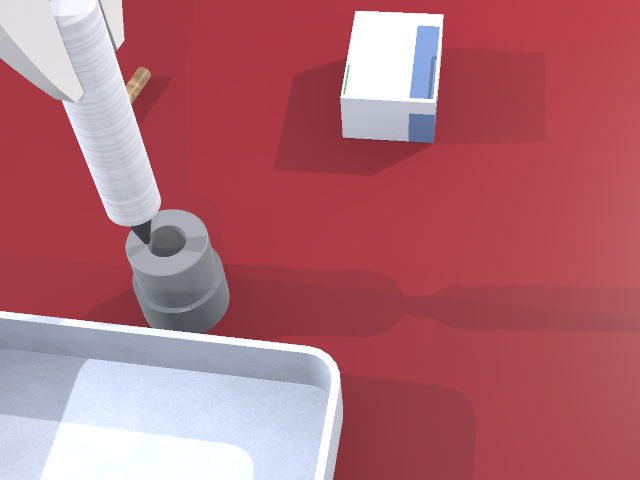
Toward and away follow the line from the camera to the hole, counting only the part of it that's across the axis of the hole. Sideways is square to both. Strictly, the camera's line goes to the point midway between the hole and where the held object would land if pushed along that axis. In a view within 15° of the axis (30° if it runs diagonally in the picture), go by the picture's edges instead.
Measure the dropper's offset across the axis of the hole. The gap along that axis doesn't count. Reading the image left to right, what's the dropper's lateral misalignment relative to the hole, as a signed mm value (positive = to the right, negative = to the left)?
-6.0 mm
